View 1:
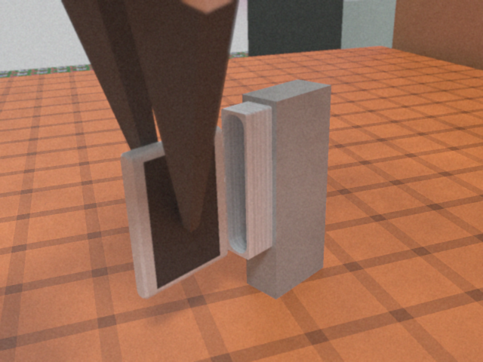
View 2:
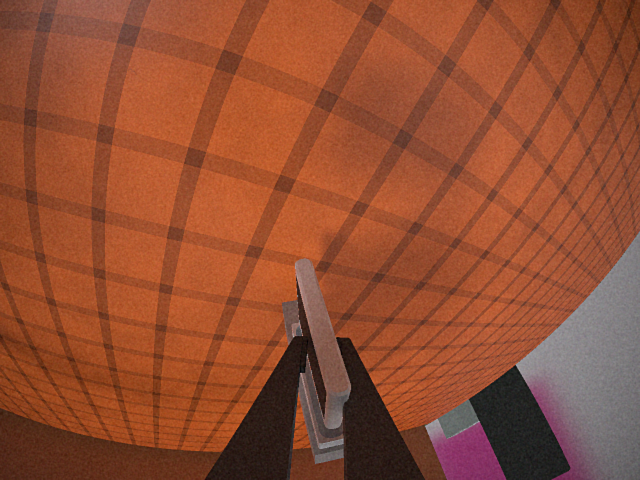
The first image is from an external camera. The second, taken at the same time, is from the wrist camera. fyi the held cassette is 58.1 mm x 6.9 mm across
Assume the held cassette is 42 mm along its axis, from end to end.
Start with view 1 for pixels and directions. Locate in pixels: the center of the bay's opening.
(235, 187)

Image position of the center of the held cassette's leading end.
(220, 193)

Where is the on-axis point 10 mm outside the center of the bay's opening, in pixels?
(218, 194)

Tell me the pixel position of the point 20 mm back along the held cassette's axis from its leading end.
(182, 209)

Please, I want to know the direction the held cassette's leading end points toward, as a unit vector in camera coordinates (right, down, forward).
[0.71, -0.30, 0.64]

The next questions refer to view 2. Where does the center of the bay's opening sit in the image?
(318, 376)

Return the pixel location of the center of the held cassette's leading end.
(318, 369)

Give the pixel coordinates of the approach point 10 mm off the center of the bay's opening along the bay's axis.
(318, 367)

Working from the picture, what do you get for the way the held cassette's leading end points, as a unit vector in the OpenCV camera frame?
[-0.01, 0.77, 0.64]

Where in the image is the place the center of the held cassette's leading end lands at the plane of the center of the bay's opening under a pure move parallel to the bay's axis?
(317, 376)

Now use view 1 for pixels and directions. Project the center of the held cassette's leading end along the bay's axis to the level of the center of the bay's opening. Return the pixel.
(235, 186)

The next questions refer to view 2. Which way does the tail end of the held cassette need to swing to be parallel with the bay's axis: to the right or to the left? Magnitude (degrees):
0 degrees

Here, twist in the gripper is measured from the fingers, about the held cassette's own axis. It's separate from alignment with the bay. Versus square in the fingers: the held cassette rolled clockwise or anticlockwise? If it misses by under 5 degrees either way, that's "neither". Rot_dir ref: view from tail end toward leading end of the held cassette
Anticlockwise

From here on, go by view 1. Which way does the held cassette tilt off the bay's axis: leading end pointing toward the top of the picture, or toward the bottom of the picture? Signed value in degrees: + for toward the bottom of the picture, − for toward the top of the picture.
0

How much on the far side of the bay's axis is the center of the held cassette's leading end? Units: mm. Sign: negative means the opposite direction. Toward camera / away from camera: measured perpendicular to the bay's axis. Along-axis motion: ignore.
-0.3
